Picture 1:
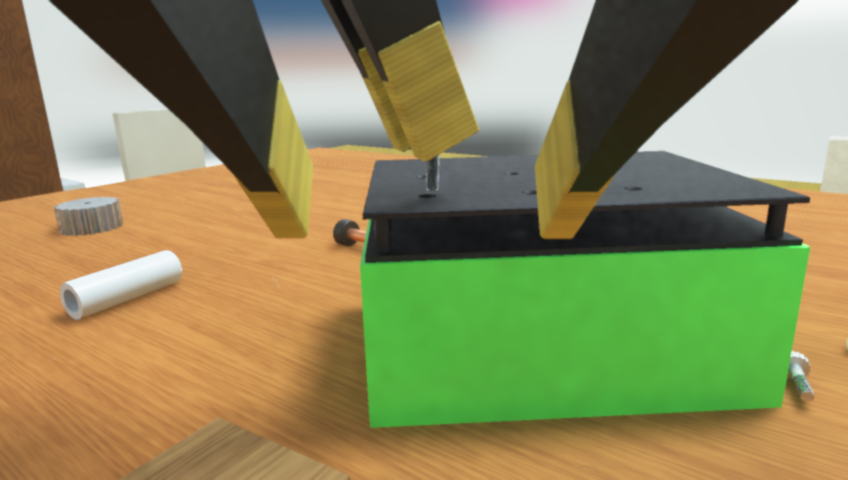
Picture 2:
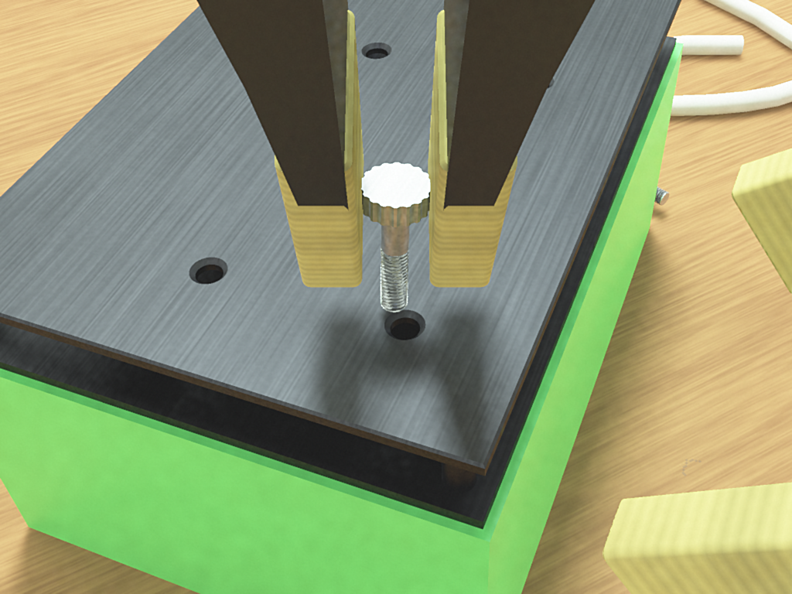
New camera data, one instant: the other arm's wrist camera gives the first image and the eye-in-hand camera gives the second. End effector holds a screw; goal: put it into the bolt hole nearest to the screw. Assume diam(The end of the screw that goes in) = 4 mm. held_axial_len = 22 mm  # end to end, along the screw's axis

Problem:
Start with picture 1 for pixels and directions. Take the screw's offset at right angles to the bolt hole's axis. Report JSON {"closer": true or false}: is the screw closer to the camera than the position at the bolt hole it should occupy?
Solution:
{"closer": false}
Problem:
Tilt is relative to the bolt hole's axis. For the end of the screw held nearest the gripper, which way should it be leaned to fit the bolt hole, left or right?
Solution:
left
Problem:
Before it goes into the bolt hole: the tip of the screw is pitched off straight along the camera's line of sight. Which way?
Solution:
Away from the lens
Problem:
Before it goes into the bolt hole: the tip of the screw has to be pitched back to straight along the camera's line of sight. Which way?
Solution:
Toward the lens
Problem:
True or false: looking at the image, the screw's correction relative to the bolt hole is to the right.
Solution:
False
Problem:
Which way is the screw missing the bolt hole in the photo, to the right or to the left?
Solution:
It's missing it to the right.
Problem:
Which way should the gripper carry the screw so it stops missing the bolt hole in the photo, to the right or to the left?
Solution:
It should carry it to the left.
